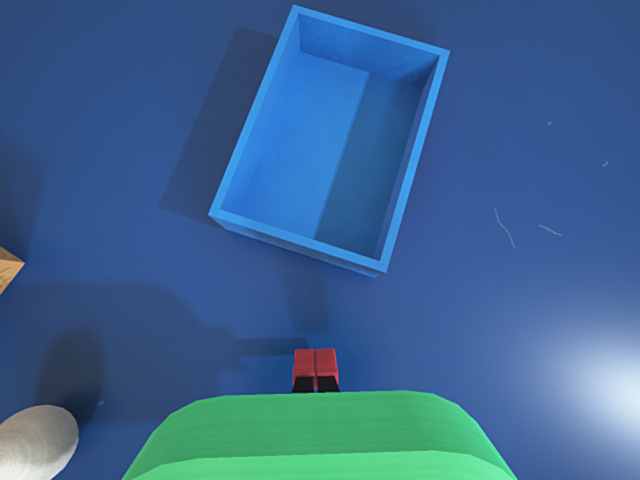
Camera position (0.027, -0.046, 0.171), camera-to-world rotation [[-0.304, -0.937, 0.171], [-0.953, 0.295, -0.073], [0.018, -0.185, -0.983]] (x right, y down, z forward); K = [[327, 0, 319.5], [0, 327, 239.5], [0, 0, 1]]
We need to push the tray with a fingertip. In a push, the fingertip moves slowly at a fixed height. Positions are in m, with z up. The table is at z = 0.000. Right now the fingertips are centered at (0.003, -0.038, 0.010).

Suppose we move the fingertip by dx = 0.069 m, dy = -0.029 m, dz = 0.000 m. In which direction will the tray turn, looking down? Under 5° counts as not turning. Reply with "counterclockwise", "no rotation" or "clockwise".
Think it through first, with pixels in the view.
The push goes from (315, 356) to (329, 203).
In the view, it goes mostly up.
The center of mass is at (333, 146).
The push's line passes through the center of mass.
Pushing up, through the center of mass, slides it with almost no turn.
Answer: no rotation
